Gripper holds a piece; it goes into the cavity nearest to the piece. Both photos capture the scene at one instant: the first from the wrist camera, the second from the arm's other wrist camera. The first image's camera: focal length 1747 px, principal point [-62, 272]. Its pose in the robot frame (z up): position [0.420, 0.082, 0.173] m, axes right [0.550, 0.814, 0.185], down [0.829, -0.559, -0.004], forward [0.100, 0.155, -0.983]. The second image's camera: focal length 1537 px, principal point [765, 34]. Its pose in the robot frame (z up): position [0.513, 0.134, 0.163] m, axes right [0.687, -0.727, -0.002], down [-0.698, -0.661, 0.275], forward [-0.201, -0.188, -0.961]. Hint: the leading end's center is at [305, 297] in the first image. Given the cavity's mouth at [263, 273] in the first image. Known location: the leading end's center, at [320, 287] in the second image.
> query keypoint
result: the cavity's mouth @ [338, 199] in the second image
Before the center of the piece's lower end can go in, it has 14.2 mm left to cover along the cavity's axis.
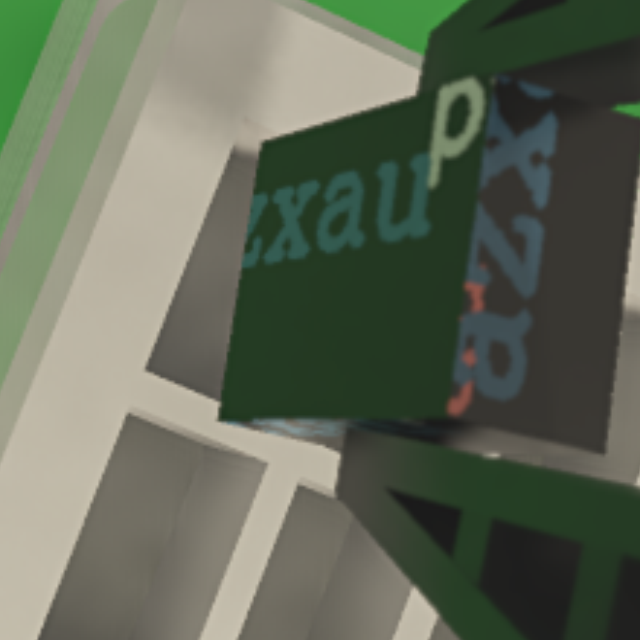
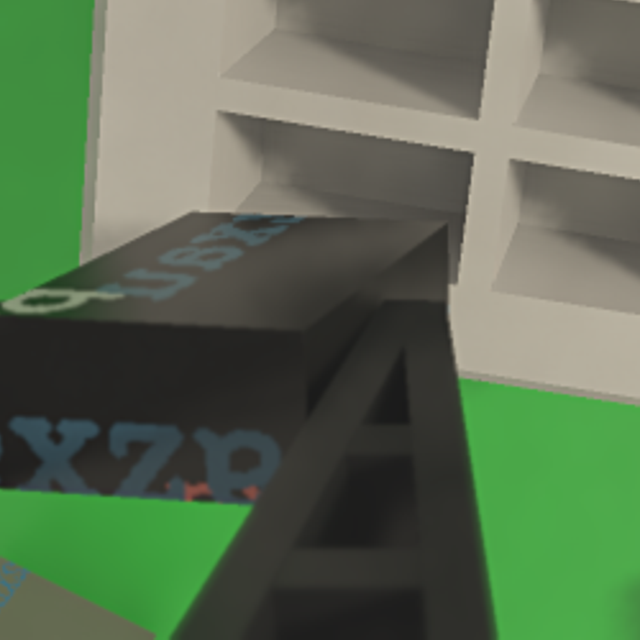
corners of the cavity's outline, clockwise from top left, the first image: [244, 117], [379, 178], [281, 428], [143, 370]
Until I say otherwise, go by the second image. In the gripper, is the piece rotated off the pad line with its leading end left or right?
right
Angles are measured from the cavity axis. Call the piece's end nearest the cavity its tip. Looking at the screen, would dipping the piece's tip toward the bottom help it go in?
No
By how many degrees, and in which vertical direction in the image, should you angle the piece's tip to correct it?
9° up
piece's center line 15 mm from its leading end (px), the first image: [428, 280]
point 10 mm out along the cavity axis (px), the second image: [305, 245]
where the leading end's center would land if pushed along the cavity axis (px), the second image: [365, 217]
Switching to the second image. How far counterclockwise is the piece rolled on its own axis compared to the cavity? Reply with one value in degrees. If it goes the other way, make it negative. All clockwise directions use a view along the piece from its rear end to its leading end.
10
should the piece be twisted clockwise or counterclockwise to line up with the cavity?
clockwise
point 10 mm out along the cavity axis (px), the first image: [310, 272]
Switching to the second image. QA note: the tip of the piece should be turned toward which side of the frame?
Left
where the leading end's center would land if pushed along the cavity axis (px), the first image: [238, 295]
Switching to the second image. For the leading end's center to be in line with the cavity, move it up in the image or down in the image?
up
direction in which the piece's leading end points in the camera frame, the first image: [-0.35, 0.09, 0.93]
